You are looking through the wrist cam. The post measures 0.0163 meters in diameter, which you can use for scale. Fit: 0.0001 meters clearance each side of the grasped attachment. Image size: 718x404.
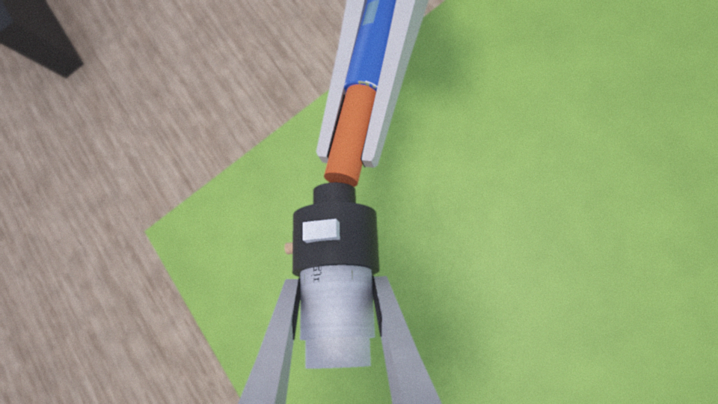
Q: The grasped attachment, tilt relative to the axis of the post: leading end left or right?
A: left

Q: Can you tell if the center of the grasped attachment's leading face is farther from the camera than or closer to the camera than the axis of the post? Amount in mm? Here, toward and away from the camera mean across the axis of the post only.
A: farther, 7 mm

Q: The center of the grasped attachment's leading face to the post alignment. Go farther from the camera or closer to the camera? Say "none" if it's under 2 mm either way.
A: closer

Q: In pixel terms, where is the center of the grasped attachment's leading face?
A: (334, 190)

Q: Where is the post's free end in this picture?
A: (340, 180)

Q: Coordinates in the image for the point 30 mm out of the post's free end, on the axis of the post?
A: (325, 240)

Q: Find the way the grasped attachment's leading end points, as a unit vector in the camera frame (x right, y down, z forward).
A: [-0.04, -0.94, 0.33]

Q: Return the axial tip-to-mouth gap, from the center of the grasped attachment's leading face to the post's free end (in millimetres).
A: 3 mm

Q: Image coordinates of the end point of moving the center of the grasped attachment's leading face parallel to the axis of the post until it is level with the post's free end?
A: (335, 184)

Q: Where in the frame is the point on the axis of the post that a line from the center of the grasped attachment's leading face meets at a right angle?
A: (339, 185)

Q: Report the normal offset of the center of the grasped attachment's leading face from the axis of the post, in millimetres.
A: 7 mm
